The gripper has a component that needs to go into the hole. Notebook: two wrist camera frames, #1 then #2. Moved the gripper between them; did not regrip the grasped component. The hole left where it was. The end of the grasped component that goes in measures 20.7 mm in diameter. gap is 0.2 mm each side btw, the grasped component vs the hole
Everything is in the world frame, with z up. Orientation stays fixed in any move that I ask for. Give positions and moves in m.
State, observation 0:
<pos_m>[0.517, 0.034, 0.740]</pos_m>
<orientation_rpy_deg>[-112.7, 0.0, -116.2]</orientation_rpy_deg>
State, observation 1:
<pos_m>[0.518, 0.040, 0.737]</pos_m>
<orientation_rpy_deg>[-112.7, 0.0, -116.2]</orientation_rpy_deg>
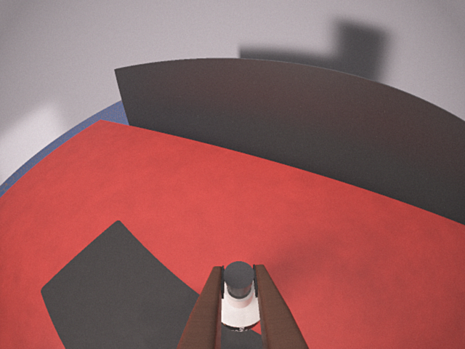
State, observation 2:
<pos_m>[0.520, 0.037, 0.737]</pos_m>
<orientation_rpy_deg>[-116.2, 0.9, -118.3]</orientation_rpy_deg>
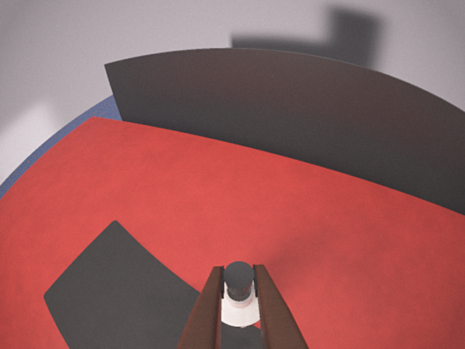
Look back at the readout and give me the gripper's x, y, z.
[0.520, 0.037, 0.737]
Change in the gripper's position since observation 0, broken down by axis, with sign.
[0.003, 0.003, -0.003]
